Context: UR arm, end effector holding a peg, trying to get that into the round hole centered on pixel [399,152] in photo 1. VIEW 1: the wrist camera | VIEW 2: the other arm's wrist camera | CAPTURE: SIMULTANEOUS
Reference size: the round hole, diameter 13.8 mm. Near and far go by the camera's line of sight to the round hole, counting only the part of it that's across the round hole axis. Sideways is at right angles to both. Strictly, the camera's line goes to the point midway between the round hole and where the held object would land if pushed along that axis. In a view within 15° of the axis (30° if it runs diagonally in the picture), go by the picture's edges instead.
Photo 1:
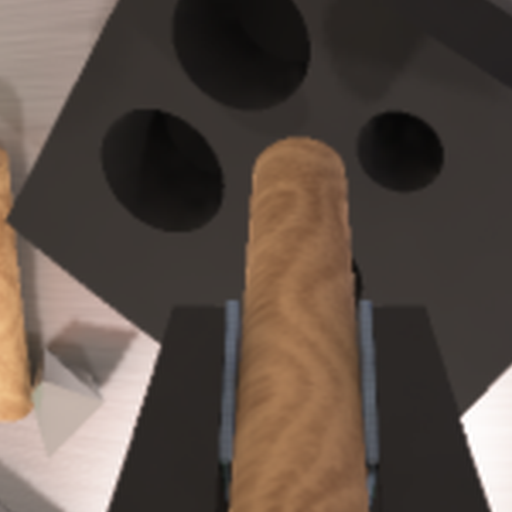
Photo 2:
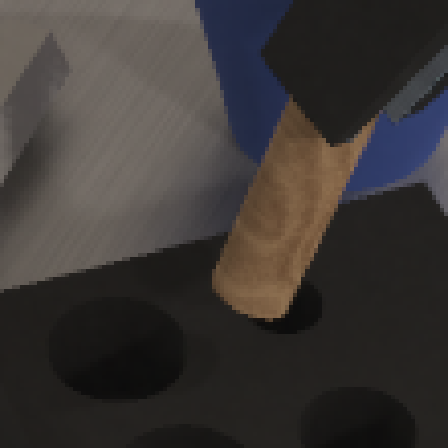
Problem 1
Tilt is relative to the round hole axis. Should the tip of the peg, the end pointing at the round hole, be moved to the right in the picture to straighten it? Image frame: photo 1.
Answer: Yes

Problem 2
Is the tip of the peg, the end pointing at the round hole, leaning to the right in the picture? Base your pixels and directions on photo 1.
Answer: No

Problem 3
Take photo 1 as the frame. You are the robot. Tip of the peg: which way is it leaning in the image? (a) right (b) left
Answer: b

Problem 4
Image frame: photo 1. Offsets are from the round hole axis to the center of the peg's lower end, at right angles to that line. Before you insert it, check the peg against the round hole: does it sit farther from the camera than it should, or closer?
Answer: Farther

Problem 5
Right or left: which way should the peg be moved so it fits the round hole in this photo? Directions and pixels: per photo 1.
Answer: right
